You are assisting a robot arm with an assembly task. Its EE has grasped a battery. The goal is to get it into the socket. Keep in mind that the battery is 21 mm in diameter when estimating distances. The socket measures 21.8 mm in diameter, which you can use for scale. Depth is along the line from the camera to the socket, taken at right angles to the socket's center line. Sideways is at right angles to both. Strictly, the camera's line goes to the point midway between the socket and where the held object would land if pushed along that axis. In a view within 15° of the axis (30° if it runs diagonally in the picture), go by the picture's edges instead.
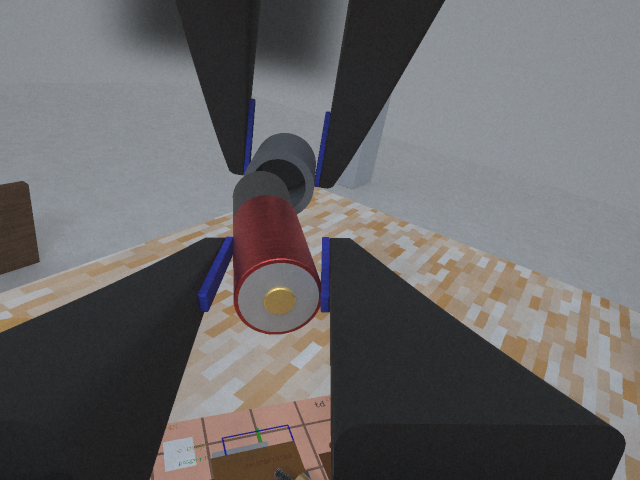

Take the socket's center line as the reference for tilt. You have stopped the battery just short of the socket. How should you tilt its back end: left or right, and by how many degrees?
Left, 10°
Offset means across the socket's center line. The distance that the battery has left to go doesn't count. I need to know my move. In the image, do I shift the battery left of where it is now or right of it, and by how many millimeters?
Right of it, 5 mm
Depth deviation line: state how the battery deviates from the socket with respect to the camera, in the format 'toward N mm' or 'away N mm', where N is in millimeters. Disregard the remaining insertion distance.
away 2 mm
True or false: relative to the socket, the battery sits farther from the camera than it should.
True
